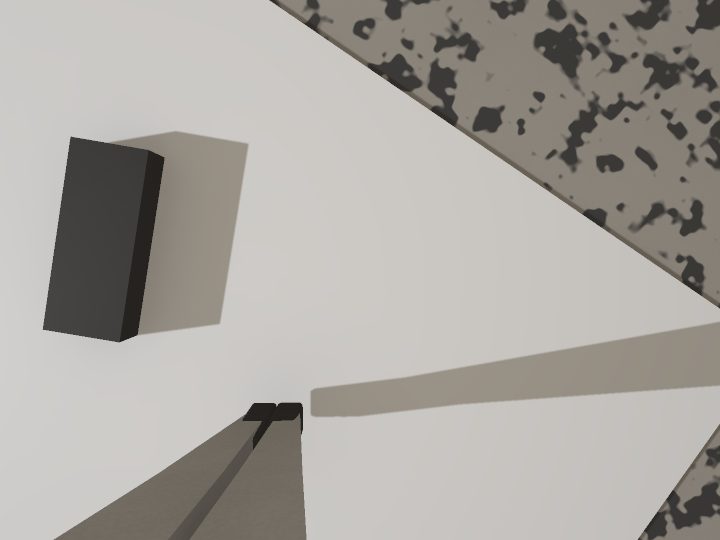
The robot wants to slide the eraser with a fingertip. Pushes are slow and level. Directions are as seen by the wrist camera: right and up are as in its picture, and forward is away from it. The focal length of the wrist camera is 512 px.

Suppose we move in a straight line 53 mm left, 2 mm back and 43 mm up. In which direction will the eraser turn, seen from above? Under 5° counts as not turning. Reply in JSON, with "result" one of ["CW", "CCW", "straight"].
{"result": "CW"}
